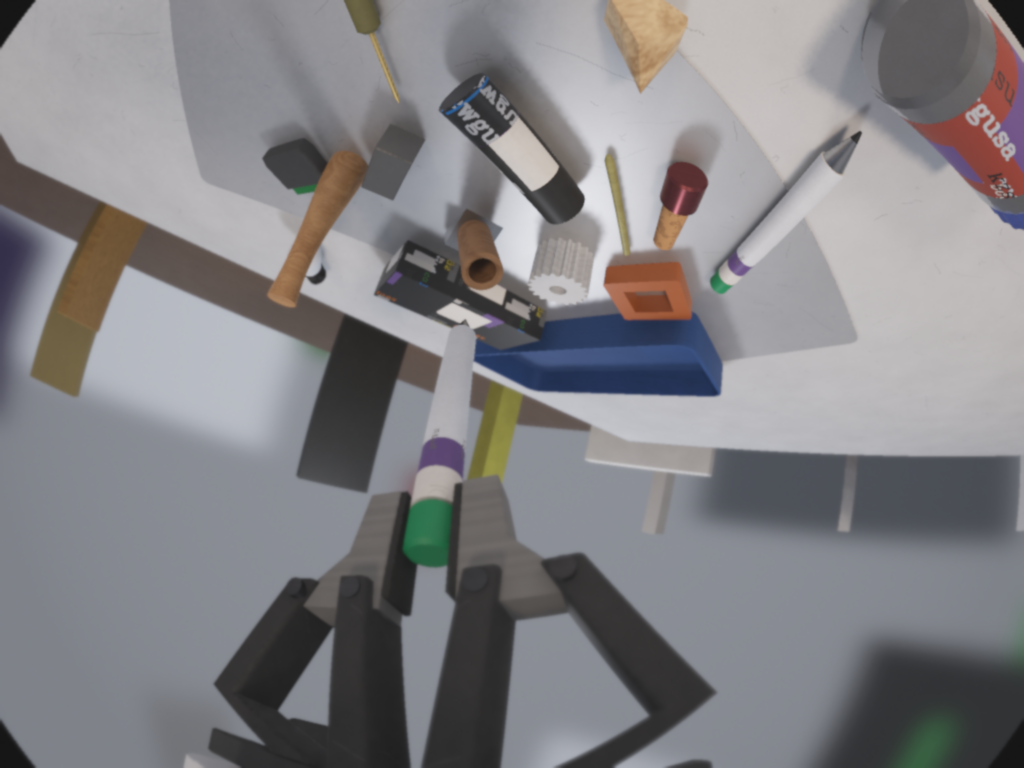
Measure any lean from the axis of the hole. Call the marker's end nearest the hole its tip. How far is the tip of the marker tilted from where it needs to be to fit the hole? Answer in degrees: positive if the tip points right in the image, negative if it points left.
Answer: +6°
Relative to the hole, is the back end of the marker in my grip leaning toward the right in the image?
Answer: No
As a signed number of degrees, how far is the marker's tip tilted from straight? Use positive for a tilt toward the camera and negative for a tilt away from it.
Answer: -11°
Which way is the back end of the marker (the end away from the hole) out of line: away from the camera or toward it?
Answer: Toward it
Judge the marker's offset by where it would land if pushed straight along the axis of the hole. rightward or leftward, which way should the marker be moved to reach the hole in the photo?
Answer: rightward
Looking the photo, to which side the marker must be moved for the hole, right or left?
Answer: Right
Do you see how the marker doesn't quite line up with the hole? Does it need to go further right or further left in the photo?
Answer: It needs to go further right.
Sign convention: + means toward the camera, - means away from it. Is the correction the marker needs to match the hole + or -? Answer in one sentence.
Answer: The correction is +.
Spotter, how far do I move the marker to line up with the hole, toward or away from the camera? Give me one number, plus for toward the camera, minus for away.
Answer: +21.5 mm
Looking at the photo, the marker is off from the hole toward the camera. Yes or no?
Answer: No
